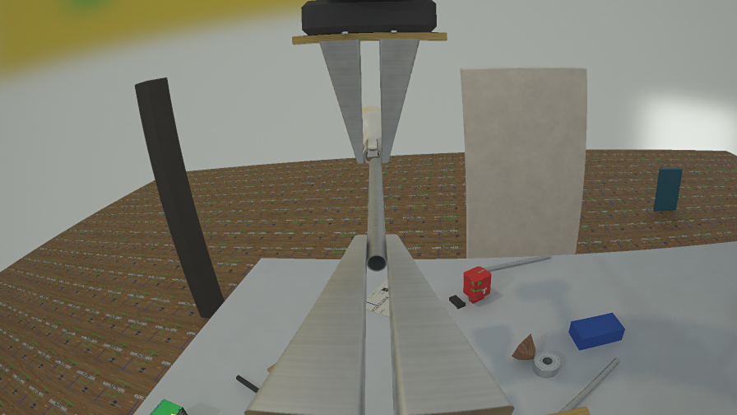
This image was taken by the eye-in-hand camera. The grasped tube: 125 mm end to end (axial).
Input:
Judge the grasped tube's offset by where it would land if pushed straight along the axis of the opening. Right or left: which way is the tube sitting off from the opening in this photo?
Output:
right
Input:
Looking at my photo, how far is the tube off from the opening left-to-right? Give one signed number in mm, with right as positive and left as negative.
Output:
+2.0 mm
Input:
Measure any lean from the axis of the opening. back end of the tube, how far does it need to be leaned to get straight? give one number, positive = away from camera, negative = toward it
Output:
+4°
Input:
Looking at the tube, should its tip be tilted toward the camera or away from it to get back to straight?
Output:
toward
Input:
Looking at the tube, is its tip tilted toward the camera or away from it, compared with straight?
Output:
away
